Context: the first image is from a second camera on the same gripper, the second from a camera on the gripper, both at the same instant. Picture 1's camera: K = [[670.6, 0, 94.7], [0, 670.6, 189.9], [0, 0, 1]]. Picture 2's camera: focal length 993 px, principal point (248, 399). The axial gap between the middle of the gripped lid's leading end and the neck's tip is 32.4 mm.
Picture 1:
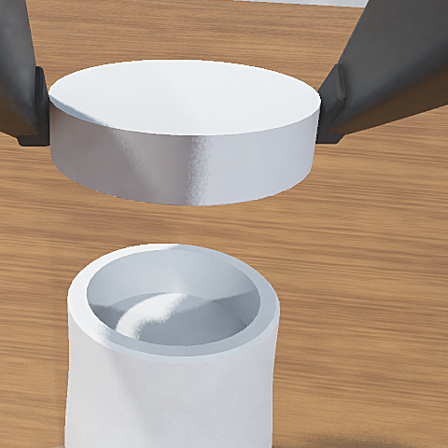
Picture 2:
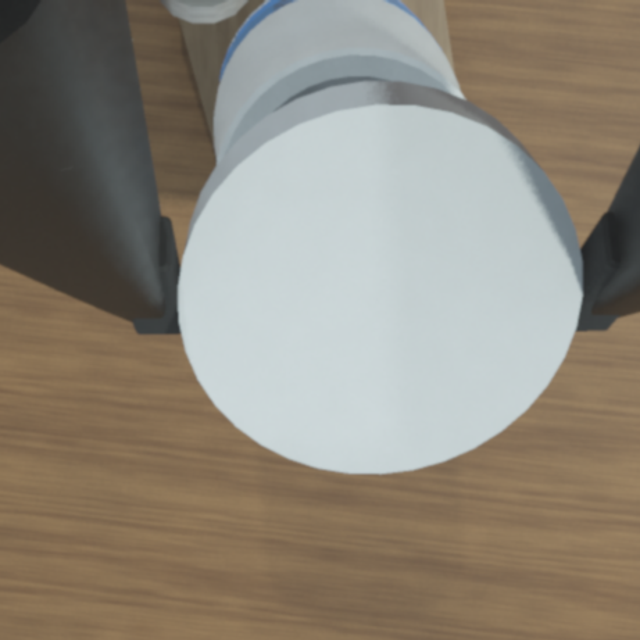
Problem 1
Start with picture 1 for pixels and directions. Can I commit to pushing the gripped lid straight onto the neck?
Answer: Yes. It's lined up and straight, so guide it straight on.
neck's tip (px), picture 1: (172, 292)
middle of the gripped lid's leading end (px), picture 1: (178, 151)
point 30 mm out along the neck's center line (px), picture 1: (177, 162)
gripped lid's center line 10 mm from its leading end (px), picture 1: (181, 101)
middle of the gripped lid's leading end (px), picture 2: (369, 269)
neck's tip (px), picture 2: (352, 192)
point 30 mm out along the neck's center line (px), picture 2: (369, 262)
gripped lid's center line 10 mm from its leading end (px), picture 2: (376, 300)
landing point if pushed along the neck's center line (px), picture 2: (351, 192)
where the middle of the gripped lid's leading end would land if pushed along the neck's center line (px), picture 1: (173, 292)
